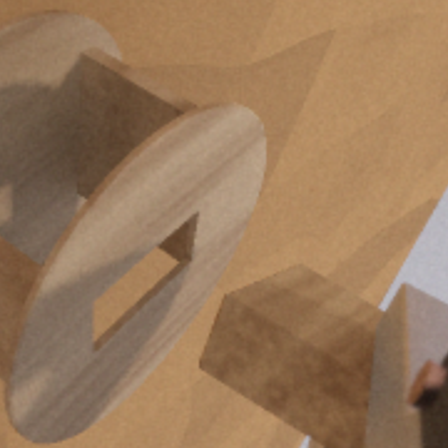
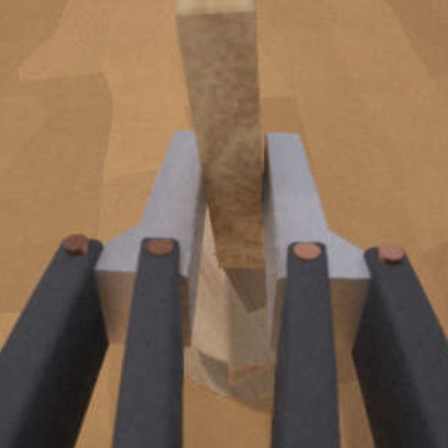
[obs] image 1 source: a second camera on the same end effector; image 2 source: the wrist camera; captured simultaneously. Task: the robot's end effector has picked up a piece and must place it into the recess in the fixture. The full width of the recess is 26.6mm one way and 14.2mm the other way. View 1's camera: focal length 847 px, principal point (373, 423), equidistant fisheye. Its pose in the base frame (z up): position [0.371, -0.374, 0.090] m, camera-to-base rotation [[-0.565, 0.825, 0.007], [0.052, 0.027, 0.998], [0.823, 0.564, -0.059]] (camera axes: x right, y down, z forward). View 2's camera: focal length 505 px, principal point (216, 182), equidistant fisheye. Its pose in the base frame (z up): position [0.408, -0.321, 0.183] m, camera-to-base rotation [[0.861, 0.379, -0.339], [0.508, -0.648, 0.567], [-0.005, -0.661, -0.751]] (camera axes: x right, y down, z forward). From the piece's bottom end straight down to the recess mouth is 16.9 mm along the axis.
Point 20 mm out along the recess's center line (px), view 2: (253, 241)
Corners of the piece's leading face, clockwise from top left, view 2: (224, 201), (260, 201), (261, 266), (221, 267)
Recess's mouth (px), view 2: (250, 275)
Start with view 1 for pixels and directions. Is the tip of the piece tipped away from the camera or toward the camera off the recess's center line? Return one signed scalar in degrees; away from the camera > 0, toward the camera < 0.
+5
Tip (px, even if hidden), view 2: (242, 232)
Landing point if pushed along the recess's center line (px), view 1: (170, 257)
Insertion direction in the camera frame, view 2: [0.00, 0.66, 0.75]
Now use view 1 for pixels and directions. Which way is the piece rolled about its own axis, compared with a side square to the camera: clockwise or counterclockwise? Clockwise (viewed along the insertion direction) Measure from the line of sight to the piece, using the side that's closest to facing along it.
Counterclockwise
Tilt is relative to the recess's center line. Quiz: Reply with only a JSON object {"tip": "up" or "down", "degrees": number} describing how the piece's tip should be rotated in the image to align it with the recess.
{"tip": "up", "degrees": 3}
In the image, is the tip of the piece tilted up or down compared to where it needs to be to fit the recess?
down
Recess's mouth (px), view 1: (146, 280)
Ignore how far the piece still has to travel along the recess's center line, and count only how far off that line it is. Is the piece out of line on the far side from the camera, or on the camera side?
On the far side from the camera, 3.1 mm.
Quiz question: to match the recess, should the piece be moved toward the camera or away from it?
Toward it
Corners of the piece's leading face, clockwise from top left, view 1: (224, 294), (294, 266), (270, 323), (199, 360)
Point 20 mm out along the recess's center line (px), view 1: (241, 346)
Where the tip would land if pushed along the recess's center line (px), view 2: (240, 261)
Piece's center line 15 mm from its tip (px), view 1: (325, 355)
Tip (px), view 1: (249, 310)
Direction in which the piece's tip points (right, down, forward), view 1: [-0.85, -0.52, 0.14]
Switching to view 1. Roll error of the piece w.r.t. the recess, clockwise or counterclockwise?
Clockwise
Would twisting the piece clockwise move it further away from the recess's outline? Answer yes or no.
Yes
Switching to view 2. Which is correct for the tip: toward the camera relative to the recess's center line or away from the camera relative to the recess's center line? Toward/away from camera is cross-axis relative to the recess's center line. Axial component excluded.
Away
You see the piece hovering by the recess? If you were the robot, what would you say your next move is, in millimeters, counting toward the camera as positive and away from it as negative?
+5.2 mm
